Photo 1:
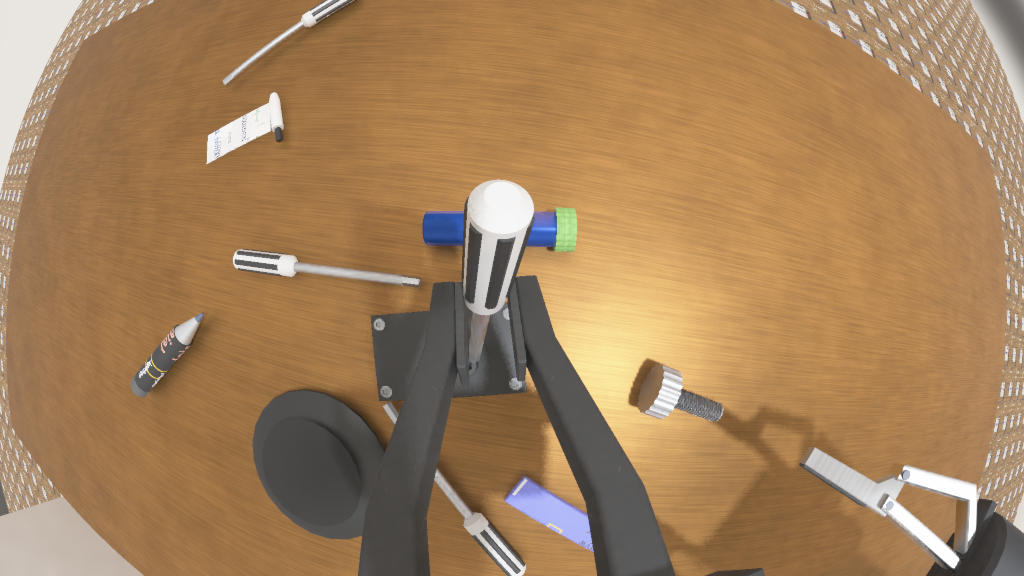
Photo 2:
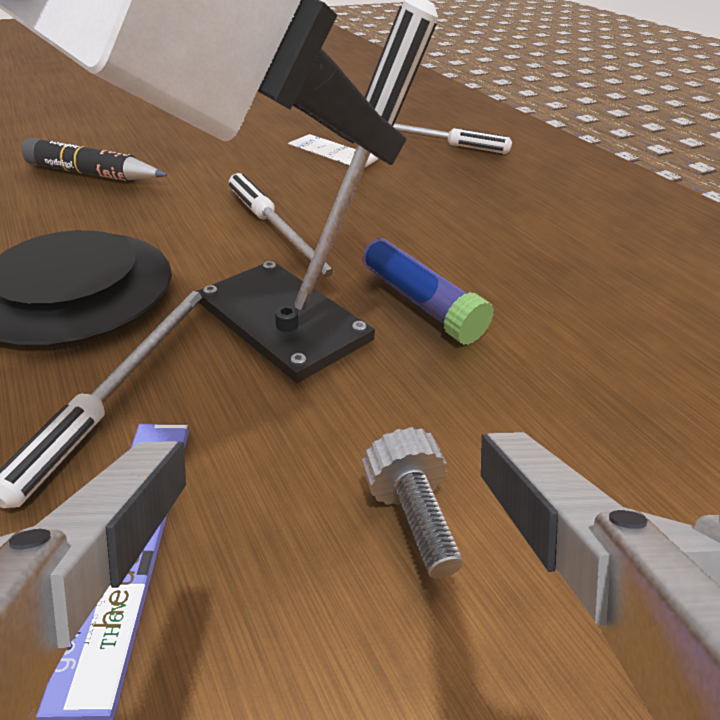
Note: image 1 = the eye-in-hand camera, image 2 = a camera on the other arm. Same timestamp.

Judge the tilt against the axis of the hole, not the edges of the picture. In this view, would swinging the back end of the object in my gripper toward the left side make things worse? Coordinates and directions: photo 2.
No

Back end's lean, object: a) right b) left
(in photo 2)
a

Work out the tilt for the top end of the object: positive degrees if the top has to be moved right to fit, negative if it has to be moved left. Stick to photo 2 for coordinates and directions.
-21°

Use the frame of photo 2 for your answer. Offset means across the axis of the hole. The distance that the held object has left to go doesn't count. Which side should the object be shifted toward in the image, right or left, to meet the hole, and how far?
Left, 6.3 mm

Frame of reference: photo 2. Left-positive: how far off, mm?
-6.3 mm

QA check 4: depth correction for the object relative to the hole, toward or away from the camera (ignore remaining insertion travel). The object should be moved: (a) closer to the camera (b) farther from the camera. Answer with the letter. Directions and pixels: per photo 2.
b

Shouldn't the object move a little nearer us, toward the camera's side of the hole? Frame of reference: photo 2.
No

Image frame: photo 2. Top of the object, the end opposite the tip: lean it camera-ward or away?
Camera-ward

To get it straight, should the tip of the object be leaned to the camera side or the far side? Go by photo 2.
Lean it 3° to the far side.

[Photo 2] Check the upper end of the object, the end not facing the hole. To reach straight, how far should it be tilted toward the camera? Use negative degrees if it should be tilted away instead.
3°
